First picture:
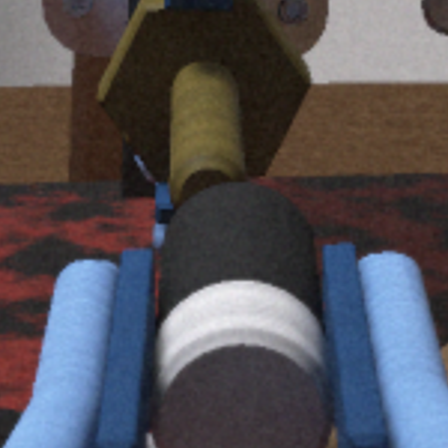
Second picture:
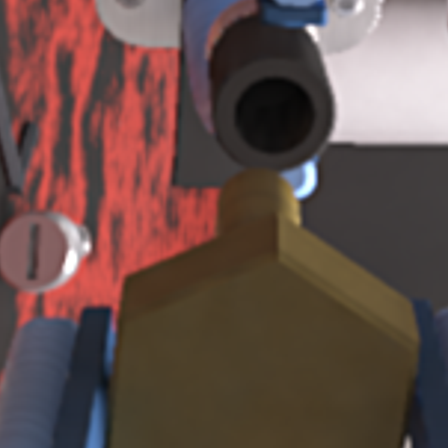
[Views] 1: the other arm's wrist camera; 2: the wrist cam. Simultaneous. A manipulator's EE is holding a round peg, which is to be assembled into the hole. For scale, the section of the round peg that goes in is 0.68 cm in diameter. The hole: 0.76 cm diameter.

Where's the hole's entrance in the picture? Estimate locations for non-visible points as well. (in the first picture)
[238, 252]
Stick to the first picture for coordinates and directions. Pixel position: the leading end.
[208, 195]
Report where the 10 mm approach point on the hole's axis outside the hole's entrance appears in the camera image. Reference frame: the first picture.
[237, 199]
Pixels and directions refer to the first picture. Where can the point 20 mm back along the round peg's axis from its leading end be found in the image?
[205, 120]
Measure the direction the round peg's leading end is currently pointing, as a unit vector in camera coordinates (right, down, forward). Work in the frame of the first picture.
[0.05, 0.15, -0.99]
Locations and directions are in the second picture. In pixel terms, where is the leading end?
[257, 201]
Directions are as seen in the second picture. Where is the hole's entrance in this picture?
[274, 115]
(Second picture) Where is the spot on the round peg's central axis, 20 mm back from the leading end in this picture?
[258, 305]
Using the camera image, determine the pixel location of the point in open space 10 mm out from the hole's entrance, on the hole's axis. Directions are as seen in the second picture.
[281, 150]
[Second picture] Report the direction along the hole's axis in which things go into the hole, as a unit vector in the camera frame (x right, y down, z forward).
[-0.09, -0.16, 0.98]
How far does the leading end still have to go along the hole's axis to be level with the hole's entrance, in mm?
16.3 mm
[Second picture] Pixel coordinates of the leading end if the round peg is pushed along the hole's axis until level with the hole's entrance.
[248, 139]
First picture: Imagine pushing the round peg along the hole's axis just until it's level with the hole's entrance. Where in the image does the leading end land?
[206, 281]
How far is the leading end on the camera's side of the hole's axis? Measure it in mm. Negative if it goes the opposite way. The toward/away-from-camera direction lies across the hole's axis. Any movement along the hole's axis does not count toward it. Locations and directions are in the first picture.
-2.3
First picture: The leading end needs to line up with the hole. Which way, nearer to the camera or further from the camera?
nearer
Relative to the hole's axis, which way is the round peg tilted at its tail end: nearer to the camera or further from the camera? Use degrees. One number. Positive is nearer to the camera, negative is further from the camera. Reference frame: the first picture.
-2.5
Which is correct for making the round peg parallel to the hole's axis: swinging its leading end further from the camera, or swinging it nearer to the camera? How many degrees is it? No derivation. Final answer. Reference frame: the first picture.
2.5 degrees further
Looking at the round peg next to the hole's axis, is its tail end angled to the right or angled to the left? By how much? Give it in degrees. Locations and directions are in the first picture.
1.2 degrees left
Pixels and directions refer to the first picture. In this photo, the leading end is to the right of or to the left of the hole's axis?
left
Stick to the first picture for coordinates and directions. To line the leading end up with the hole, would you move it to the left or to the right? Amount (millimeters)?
2.4 mm right
